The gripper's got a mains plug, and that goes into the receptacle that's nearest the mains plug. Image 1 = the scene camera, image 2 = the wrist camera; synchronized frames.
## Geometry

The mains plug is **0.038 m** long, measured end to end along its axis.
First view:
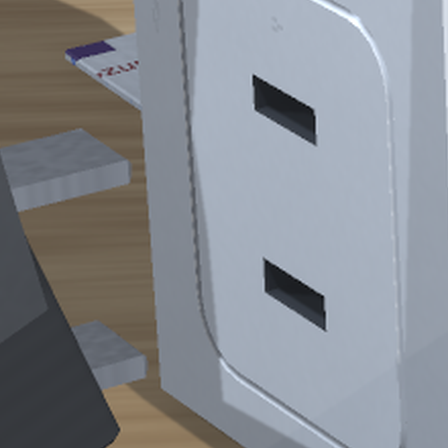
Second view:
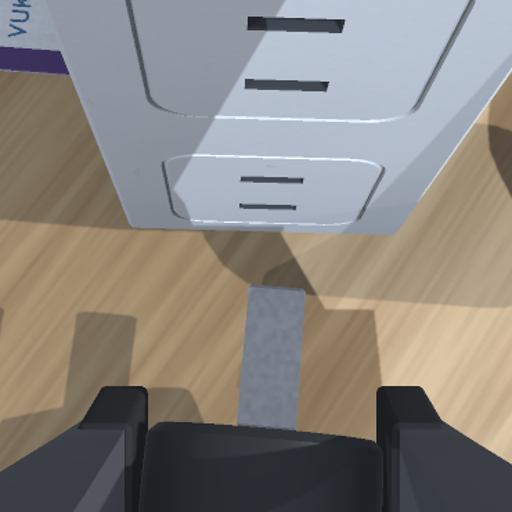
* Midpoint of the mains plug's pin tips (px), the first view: [118, 251]
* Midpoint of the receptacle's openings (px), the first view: [289, 203]
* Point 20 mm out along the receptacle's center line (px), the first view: [1, 291]
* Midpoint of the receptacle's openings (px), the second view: [269, 194]
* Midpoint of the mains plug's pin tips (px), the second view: [276, 296]
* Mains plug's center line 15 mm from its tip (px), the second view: [266, 430]
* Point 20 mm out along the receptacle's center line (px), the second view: [266, 362]
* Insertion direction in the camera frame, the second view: [0.02, -0.94, 0.33]
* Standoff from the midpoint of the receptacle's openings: 12.6 mm
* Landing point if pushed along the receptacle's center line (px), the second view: [278, 192]
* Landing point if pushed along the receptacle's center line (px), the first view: [297, 197]
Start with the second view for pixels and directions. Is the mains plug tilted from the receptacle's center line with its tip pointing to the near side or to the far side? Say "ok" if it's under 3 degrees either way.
ok
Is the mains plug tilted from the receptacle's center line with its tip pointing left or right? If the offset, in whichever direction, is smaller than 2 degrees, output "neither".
Right
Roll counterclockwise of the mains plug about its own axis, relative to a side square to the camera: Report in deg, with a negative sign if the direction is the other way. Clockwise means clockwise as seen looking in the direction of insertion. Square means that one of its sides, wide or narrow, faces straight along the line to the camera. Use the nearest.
0.0
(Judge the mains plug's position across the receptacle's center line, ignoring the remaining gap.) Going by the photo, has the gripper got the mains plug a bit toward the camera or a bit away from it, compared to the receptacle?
A bit toward the camera, 0.7 mm.
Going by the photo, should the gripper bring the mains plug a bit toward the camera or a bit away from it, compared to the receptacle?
A bit away from the camera, 0.7 mm.
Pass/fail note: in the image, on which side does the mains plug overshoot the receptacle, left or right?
Right
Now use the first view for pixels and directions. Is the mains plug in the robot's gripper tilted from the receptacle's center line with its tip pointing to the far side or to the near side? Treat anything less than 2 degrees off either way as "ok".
Near side
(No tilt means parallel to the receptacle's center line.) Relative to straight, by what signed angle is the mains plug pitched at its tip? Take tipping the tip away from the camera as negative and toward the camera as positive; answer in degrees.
+3.1°
